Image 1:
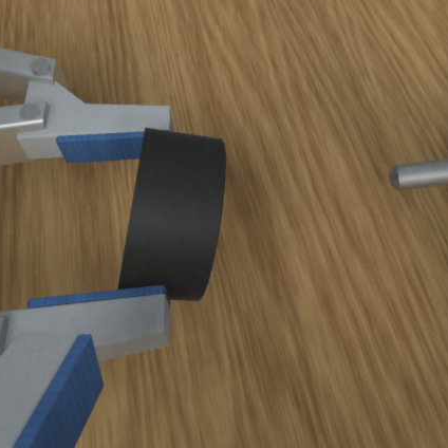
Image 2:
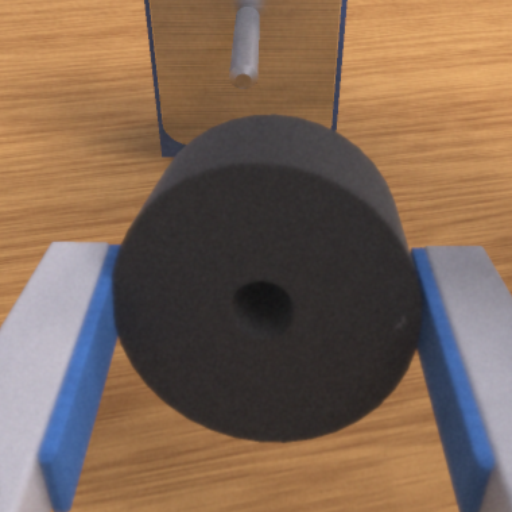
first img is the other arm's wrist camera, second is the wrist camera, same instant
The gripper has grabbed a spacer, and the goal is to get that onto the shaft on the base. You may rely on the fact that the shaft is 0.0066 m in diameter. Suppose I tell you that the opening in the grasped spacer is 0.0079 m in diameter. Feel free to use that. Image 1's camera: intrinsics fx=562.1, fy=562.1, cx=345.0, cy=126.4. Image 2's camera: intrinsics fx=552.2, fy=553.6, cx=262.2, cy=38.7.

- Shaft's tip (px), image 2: (243, 80)

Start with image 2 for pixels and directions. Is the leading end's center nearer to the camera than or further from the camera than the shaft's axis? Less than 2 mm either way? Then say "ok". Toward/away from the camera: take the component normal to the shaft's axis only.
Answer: Nearer

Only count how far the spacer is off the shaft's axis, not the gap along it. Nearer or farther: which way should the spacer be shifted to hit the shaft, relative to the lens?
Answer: Farther
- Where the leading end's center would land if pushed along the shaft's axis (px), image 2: (271, 70)
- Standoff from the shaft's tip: 45.3 mm
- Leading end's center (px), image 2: (272, 232)

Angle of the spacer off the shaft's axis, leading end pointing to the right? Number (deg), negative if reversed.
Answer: 5

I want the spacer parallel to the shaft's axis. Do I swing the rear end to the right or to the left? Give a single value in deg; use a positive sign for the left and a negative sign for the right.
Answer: -5
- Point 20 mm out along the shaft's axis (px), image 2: (239, 138)
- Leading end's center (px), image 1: (209, 217)
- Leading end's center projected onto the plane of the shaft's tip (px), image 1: (397, 194)
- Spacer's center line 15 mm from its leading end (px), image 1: (142, 211)
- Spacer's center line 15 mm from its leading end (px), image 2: (264, 296)

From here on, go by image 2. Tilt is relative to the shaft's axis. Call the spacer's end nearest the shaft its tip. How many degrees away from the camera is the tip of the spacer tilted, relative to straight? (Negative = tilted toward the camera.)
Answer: 18°
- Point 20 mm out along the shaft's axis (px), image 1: (313, 187)

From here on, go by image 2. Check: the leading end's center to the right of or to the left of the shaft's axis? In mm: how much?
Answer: Right, 6.2 mm
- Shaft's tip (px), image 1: (390, 178)

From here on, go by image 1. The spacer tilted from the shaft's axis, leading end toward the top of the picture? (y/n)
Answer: No

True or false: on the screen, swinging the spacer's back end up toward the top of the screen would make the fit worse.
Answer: True

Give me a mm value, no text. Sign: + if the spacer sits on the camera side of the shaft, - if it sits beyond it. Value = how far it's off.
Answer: 5.4

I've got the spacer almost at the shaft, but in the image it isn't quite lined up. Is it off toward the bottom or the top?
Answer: bottom
